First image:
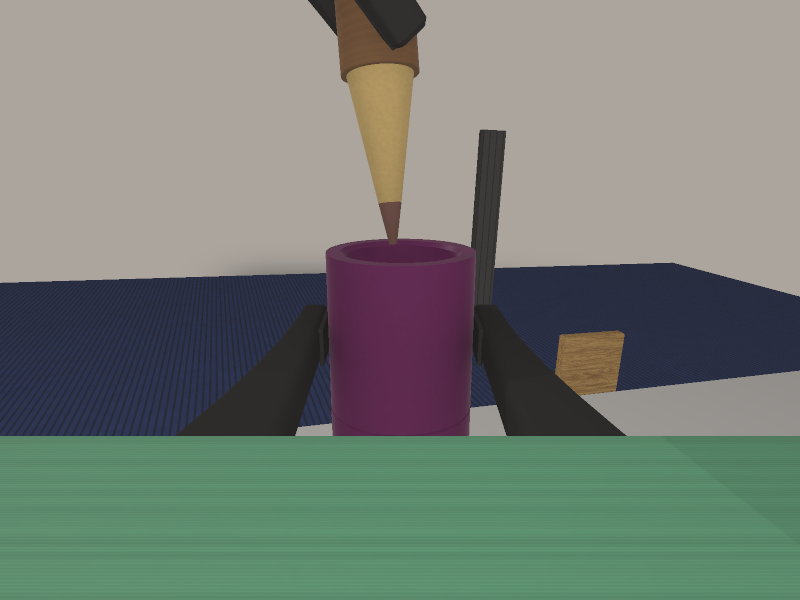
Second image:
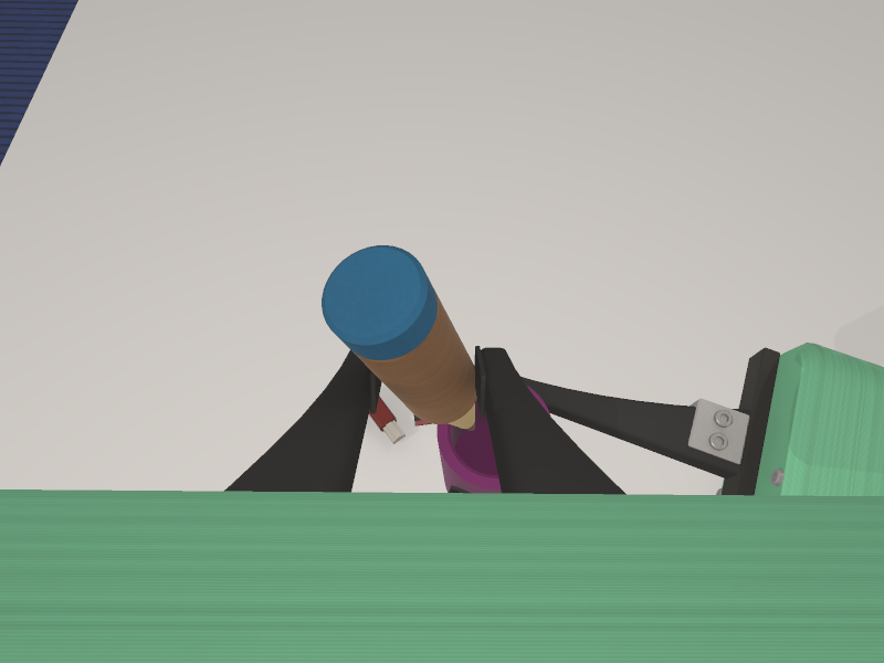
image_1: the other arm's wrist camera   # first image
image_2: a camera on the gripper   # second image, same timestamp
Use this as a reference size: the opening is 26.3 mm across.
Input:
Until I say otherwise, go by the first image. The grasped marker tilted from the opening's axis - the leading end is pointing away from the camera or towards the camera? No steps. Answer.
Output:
towards
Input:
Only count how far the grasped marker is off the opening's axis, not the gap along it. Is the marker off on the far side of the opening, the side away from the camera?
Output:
Yes
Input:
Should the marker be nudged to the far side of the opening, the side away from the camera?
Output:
No
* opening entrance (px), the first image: (400, 250)
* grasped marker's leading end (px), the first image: (393, 244)
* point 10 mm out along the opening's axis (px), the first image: (400, 207)
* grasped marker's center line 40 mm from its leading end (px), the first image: (380, 74)
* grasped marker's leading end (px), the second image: (471, 428)
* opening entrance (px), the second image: (495, 430)
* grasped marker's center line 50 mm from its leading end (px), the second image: (431, 372)
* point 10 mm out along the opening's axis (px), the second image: (496, 420)
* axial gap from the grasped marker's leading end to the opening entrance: 0.3 mm
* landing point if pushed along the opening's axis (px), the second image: (471, 428)
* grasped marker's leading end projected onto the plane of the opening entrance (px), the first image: (393, 245)
